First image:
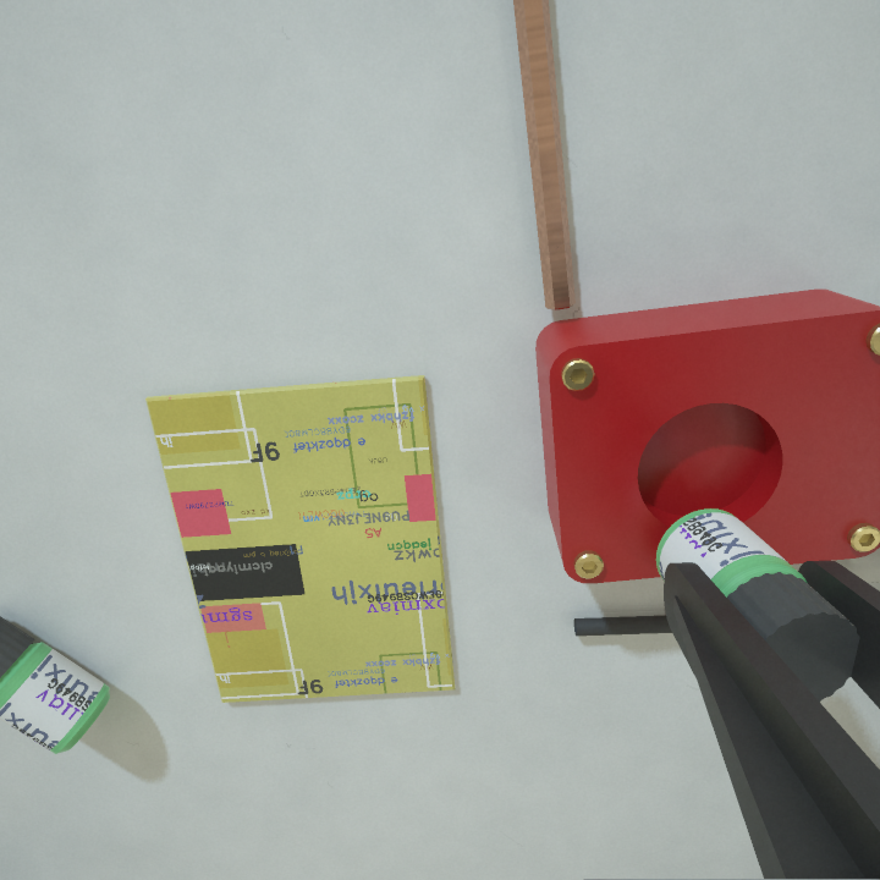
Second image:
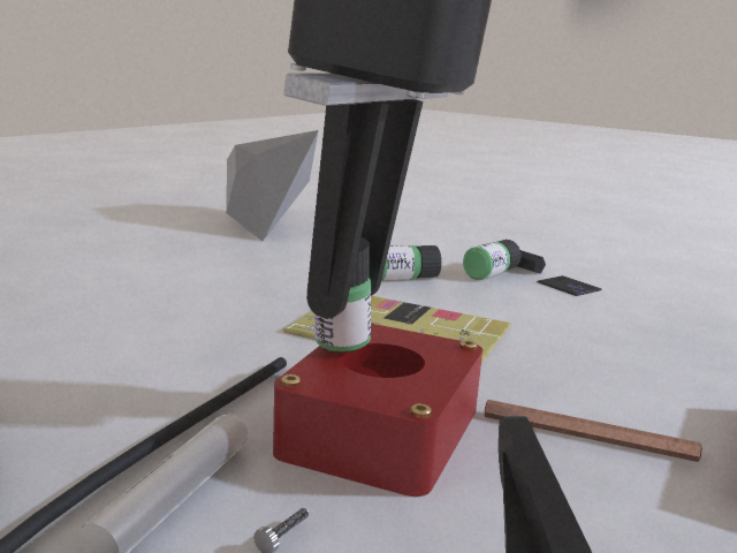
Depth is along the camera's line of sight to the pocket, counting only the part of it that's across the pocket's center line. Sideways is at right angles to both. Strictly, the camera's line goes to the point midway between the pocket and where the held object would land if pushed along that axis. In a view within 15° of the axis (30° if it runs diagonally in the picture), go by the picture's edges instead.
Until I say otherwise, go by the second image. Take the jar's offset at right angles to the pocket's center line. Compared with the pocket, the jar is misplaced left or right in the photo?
Left
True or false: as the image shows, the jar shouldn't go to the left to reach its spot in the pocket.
True
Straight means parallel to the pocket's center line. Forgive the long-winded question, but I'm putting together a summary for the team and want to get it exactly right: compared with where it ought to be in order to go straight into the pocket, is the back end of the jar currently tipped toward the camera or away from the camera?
Toward
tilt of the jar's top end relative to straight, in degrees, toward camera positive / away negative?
+7°
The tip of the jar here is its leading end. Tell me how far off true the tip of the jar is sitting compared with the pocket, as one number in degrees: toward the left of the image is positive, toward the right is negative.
-3°
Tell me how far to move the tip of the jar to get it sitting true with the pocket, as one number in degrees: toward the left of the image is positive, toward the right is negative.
3°
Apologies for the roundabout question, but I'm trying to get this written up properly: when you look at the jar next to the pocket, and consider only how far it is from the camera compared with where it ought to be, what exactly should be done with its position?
Move it closer to the camera
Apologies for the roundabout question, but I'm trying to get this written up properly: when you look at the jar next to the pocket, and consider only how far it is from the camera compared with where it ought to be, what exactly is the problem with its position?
It's too far from the camera
